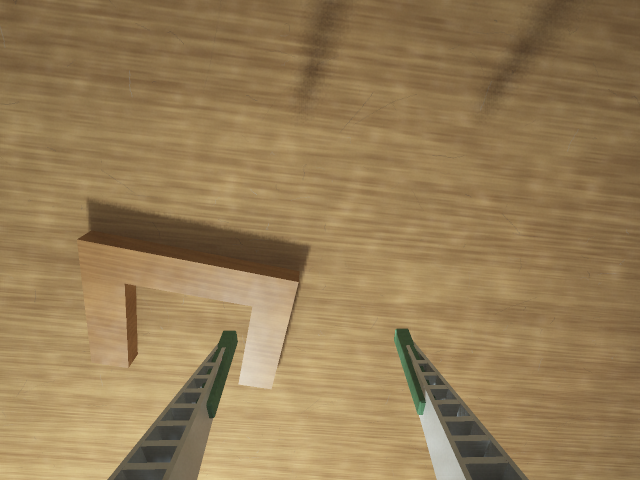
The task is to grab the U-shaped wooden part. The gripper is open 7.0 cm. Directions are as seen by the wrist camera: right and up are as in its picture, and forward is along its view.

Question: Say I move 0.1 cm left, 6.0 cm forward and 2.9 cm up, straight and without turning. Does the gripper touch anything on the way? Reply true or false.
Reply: true

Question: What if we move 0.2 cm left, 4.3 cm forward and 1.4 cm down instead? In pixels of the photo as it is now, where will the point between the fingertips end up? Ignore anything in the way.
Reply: (313, 336)

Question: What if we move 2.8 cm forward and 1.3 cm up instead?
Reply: (316, 293)

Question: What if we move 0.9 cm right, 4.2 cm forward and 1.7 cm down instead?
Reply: (332, 340)

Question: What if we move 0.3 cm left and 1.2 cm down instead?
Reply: (308, 362)

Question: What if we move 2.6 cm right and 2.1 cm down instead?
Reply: (374, 382)

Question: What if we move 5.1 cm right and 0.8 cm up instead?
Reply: (430, 316)
